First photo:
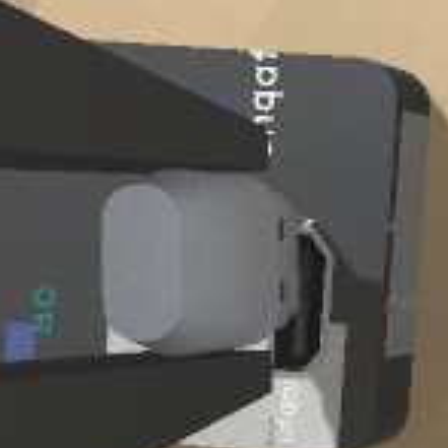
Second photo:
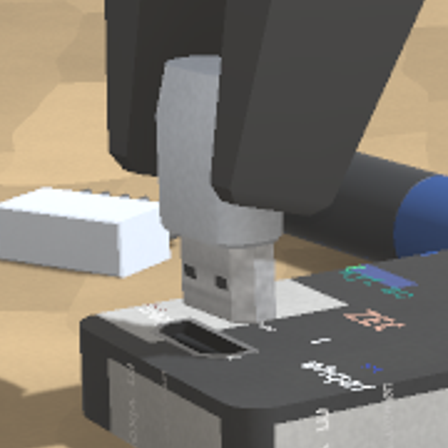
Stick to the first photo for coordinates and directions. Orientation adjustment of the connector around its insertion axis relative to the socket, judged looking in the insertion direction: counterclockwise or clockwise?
clockwise
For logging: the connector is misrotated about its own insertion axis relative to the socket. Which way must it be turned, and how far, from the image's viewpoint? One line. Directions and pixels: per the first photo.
clockwise 5 degrees
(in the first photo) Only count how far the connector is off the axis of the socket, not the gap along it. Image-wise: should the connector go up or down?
Down
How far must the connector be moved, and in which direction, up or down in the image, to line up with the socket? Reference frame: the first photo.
5 mm down
